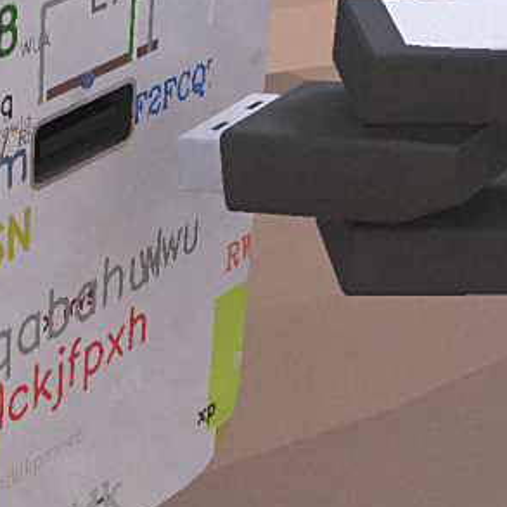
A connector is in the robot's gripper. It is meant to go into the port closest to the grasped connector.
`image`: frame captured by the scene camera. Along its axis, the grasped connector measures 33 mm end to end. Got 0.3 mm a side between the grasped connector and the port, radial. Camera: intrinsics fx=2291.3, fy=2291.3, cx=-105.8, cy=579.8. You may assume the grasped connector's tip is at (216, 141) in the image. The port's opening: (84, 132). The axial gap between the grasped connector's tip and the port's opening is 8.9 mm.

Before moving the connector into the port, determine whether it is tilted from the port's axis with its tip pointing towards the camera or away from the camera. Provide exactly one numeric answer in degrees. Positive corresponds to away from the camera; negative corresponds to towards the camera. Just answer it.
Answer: 1

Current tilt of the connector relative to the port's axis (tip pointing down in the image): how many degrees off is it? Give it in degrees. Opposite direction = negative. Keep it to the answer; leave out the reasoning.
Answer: 11

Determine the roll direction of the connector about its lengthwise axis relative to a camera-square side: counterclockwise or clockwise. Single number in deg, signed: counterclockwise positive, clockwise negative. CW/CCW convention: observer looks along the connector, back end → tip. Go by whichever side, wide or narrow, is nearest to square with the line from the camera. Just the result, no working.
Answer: 19

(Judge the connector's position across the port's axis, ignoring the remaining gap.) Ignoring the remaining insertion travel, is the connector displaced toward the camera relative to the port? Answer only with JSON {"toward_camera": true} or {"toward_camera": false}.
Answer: {"toward_camera": false}

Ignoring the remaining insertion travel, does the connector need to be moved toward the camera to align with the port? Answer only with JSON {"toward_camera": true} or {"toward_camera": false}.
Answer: {"toward_camera": true}

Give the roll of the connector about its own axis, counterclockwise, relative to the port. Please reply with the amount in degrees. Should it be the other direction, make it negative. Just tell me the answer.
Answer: 0

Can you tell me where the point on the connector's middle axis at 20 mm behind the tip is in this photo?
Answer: (374, 150)

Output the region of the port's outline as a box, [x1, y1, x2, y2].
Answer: [32, 80, 133, 187]

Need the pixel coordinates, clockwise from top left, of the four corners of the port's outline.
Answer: (34, 127), (133, 80), (130, 137), (32, 187)

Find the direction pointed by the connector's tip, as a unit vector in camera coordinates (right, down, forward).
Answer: [-0.79, -0.16, 0.59]

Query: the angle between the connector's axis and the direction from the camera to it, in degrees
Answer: 60

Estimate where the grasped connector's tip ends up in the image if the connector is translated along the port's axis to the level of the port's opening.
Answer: (153, 123)

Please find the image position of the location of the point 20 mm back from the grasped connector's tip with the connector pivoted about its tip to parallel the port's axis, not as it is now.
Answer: (368, 184)
